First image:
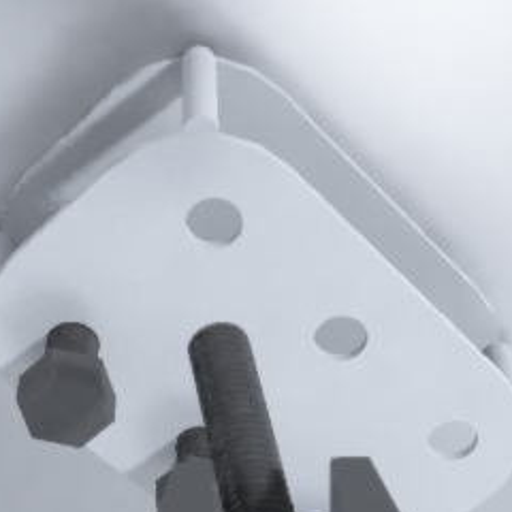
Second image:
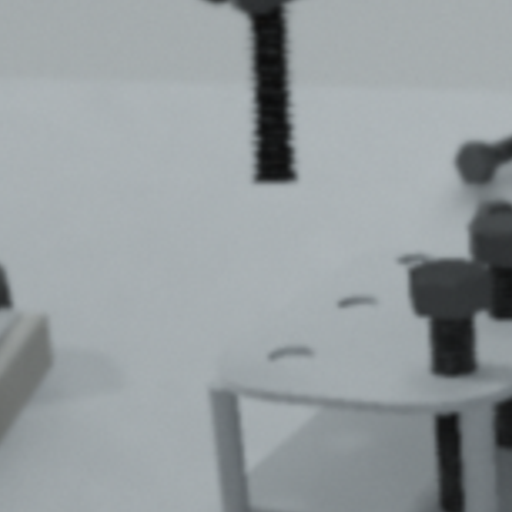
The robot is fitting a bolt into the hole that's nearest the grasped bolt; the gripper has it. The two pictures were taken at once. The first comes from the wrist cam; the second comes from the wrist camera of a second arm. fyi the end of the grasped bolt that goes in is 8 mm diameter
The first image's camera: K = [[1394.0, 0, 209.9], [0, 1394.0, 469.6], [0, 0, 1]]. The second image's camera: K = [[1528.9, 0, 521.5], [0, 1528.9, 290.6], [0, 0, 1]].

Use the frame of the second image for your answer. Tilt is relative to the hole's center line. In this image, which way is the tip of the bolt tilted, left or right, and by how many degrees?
Left, 3 degrees
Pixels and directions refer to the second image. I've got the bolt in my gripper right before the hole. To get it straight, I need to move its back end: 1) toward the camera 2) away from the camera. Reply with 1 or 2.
1
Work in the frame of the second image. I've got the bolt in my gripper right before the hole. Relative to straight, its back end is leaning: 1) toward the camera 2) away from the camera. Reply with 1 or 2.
2
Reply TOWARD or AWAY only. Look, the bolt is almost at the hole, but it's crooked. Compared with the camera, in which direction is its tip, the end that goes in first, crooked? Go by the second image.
TOWARD
